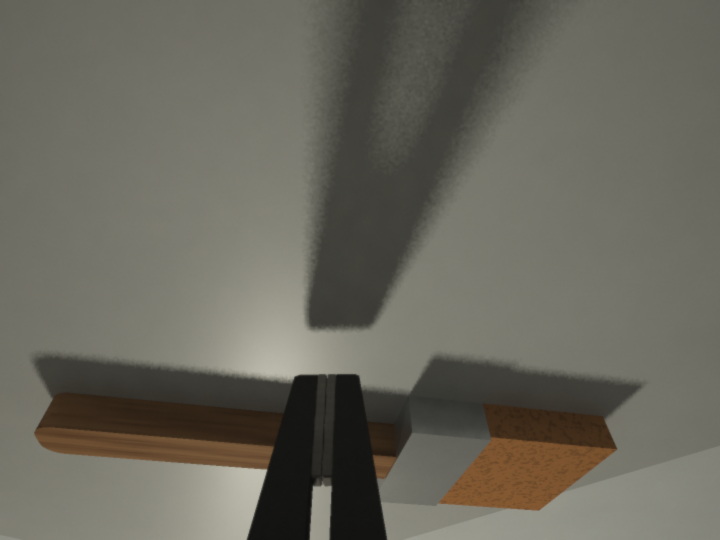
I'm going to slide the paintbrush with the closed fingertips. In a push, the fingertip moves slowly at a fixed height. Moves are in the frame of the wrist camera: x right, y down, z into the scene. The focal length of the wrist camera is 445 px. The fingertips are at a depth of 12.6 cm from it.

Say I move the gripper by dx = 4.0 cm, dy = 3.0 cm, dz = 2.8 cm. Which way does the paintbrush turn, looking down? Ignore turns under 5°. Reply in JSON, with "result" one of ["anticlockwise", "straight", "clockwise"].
{"result": "clockwise"}

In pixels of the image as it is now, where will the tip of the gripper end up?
[448, 445]

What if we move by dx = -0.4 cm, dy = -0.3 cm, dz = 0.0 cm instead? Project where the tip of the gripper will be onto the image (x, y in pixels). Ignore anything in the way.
[314, 369]

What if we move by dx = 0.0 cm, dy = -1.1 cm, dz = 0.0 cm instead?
[327, 340]

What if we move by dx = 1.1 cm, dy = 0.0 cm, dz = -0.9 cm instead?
[368, 387]
